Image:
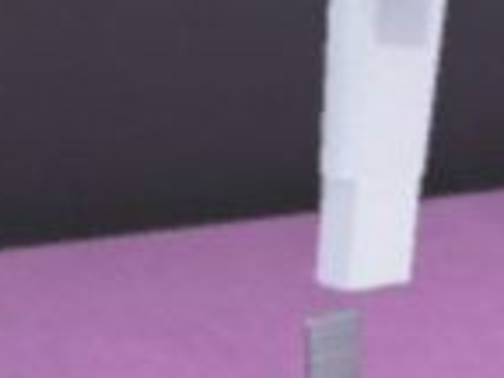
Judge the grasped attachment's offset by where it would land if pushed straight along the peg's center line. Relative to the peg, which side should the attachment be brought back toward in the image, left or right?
Left
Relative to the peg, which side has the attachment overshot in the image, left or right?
Right
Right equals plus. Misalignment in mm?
4.7 mm
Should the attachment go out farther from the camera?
No
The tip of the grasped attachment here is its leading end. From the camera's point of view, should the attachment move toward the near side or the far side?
Toward the near side.
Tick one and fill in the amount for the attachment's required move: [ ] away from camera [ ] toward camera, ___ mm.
Toward camera, 3.9 mm
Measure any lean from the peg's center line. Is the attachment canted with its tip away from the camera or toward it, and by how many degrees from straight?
Tip toward the camera, 6°
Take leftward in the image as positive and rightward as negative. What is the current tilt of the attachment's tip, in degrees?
5°
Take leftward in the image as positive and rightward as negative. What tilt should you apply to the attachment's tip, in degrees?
-5°
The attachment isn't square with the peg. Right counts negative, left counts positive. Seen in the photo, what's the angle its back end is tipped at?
-5°
